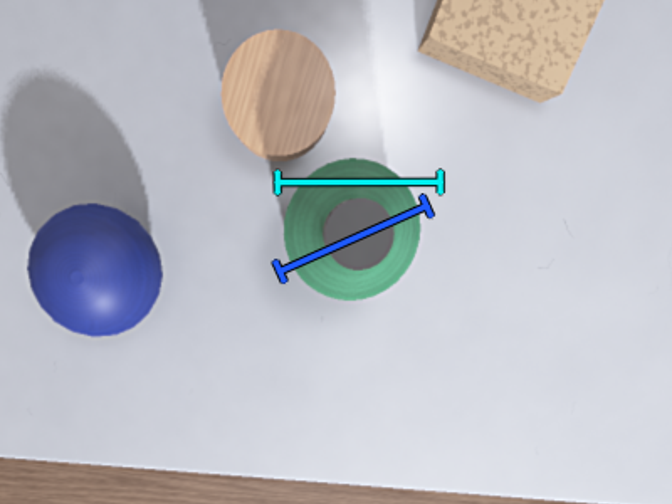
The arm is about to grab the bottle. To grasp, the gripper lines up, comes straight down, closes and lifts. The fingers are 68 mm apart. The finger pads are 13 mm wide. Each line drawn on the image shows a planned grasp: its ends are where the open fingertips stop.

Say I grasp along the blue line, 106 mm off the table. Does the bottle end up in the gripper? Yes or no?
Yes
